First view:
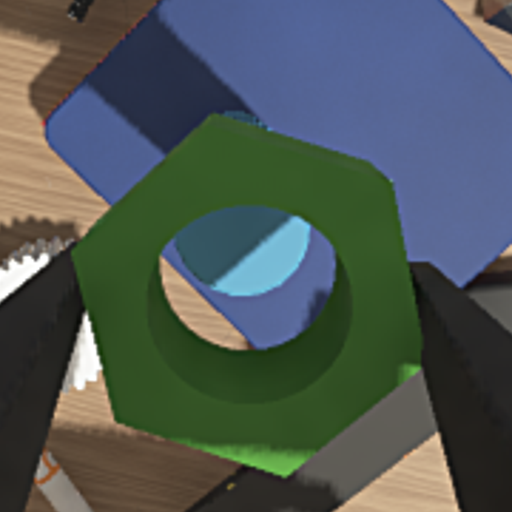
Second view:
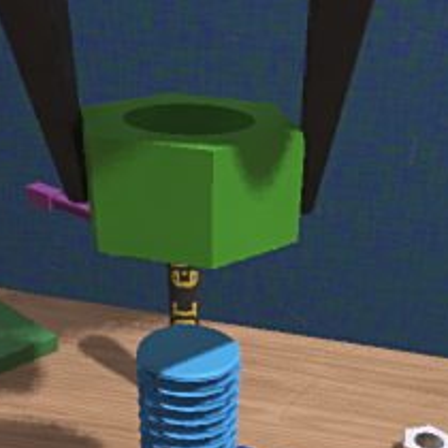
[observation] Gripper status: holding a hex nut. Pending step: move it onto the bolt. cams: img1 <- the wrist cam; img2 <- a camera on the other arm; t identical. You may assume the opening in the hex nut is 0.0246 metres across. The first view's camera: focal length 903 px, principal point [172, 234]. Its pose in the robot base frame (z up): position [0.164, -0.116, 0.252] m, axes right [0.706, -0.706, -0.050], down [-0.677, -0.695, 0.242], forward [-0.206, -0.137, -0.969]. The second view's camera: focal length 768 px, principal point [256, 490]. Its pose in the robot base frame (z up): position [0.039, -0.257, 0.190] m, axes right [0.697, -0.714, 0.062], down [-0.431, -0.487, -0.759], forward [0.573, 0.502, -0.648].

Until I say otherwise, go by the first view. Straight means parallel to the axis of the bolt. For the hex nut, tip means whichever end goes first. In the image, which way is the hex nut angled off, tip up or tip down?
Tip down

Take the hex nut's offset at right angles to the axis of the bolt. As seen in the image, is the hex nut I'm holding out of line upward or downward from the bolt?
upward

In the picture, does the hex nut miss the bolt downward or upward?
It misses upward in the picture.

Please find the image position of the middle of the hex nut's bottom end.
[247, 266]

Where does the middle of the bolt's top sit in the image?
[241, 231]

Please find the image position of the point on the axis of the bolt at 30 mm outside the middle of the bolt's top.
[247, 283]

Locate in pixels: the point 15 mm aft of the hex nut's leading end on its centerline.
[248, 295]

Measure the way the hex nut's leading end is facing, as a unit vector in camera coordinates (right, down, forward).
[0.07, -0.20, 0.98]

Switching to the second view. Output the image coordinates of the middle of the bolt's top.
[189, 348]

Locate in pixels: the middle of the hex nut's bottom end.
[190, 228]

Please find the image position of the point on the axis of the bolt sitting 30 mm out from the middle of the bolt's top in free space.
[189, 214]

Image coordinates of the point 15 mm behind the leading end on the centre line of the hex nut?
[189, 149]

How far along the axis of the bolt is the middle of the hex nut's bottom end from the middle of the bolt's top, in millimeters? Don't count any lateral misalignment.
26.7 mm

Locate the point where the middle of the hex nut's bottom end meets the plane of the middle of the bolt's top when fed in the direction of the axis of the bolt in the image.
[189, 344]

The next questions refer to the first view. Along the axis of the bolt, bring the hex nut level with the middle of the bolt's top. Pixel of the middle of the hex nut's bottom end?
[242, 223]
